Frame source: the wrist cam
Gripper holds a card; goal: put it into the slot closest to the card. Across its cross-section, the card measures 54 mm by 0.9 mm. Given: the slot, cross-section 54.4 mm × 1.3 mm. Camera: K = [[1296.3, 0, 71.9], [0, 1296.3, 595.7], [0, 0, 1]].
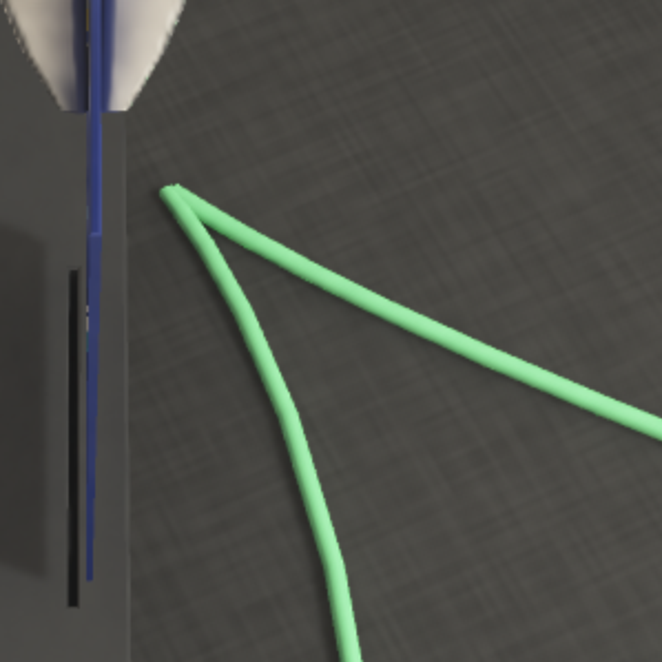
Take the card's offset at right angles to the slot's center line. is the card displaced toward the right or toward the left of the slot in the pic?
toward the right

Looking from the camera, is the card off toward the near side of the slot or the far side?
Far side
